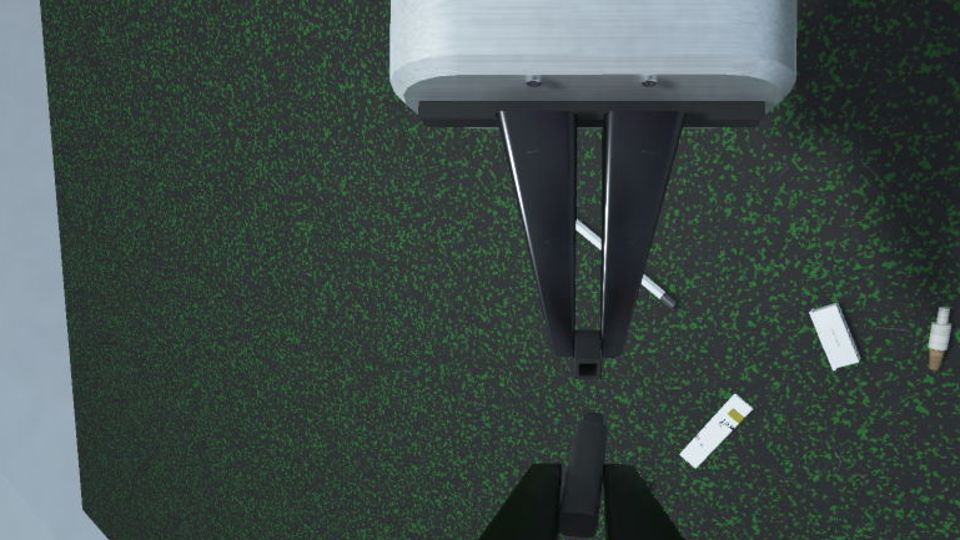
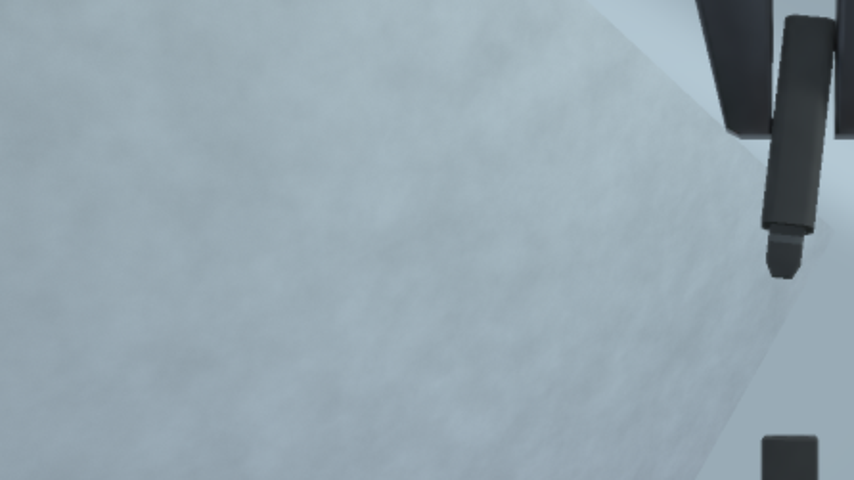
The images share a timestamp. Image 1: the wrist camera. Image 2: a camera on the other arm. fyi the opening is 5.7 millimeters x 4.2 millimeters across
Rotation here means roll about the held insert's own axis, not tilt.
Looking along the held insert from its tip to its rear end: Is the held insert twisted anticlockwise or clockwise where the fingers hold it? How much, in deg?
0 degrees

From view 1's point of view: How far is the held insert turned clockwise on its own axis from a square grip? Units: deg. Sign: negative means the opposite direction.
0
